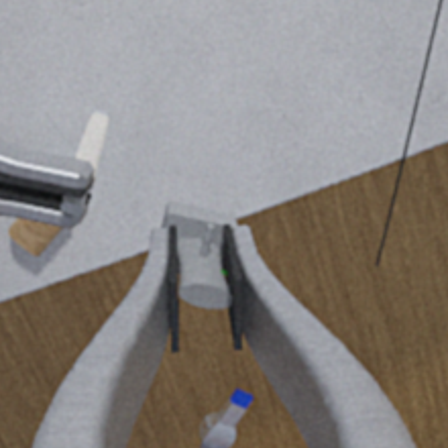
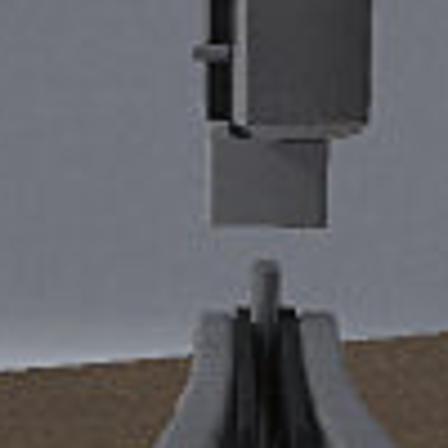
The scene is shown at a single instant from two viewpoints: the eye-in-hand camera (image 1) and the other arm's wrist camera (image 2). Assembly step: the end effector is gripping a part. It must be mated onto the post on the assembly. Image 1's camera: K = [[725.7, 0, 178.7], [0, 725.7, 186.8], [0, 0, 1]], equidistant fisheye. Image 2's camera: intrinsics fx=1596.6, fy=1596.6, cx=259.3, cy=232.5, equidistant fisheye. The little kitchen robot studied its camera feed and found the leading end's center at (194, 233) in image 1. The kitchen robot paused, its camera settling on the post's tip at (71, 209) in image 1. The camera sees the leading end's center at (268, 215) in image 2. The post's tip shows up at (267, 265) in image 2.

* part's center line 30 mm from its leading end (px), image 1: (203, 281)
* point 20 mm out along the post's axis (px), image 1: (63, 236)
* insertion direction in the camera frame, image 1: [-0.04, -0.28, 0.96]
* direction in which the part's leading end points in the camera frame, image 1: [-0.04, -0.28, 0.96]
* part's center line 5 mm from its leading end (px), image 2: (269, 176)
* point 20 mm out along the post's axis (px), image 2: (269, 77)
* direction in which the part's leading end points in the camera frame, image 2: [-0.01, 0.98, 0.17]
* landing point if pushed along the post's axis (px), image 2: (268, 216)
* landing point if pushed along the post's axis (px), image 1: (194, 233)
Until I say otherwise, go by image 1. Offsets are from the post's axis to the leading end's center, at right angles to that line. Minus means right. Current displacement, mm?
-31 mm
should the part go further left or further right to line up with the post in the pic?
further left
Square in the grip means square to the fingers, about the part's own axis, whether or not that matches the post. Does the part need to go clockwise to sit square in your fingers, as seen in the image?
No
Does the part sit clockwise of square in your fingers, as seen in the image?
Yes
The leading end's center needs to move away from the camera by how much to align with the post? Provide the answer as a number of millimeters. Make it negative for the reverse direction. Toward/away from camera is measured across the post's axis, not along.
-5
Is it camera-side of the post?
No.
